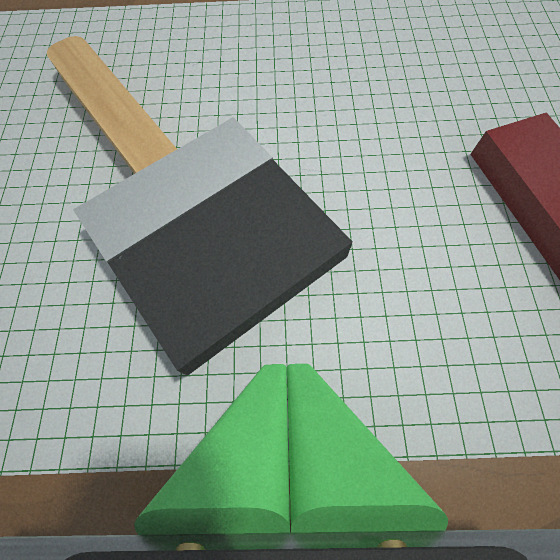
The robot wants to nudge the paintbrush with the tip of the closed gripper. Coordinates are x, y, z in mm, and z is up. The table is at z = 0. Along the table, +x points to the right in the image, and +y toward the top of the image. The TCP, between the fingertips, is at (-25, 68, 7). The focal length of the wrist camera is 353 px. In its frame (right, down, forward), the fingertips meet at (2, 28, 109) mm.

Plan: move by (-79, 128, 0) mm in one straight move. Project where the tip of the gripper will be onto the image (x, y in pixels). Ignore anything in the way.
(109, 79)

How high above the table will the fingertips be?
7 mm

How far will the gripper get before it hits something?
About 15 mm
